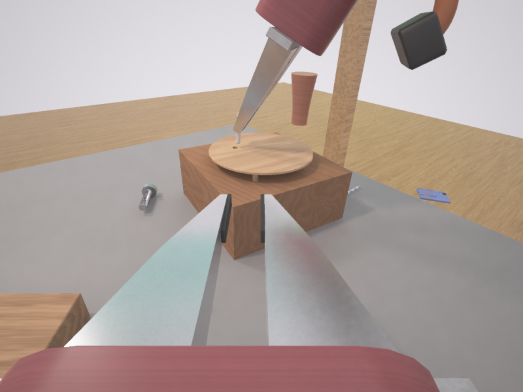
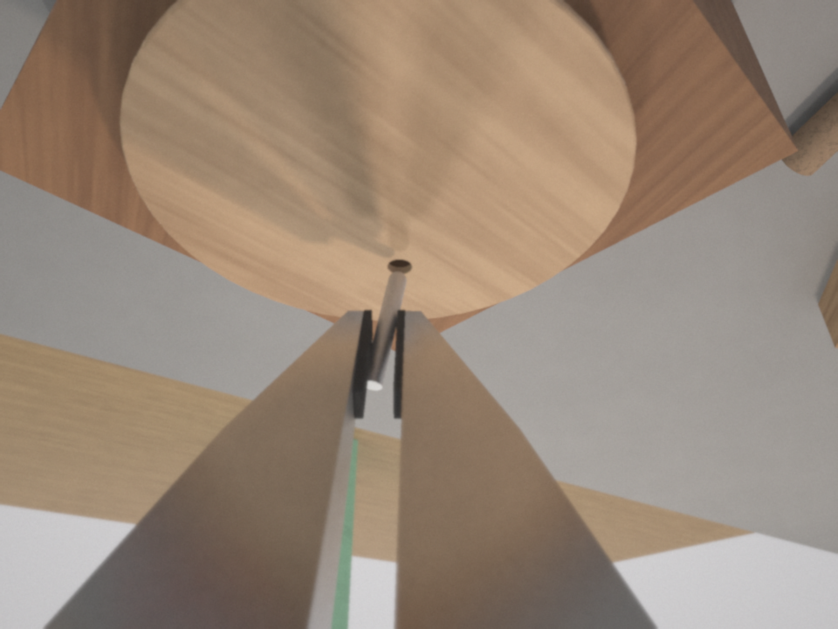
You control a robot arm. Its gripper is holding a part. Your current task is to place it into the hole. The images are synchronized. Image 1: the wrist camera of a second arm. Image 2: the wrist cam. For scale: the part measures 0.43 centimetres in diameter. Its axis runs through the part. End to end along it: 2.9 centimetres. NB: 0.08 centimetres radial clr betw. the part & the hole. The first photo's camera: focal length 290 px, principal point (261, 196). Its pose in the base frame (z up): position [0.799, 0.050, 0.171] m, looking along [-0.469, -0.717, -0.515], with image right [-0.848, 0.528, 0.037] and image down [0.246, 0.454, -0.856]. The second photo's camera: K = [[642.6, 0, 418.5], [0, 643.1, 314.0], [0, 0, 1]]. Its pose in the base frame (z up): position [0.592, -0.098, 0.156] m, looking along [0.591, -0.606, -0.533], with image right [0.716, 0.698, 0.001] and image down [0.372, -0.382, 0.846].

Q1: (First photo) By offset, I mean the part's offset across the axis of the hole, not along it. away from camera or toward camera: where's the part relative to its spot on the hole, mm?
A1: toward camera, 1.0 mm
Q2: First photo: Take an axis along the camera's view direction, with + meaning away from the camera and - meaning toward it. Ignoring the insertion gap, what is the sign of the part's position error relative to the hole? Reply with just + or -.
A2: -
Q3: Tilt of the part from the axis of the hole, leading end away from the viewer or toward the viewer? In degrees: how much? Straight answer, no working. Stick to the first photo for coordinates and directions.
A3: Toward, 10°
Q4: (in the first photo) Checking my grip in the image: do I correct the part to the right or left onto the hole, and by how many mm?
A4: Left, 2.8 mm
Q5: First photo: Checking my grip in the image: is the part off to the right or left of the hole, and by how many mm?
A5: Right, 2.8 mm
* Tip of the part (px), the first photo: (238, 144)
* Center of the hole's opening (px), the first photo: (235, 147)
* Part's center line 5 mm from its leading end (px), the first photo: (238, 138)
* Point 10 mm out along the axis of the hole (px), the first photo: (235, 137)
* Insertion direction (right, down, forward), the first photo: [-0.04, 0.86, 0.52]
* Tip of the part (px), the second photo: (399, 273)
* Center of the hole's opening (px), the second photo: (399, 267)
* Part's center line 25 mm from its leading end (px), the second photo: (376, 367)
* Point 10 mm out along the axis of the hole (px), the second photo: (399, 301)
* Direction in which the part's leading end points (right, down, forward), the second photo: [0.18, -0.83, 0.53]
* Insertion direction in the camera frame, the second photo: [0.00, -0.85, 0.53]
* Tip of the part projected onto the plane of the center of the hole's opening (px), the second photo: (399, 259)
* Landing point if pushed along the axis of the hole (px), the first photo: (238, 147)
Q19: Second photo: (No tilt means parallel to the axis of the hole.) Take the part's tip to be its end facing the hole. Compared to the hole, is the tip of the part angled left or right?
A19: Right.
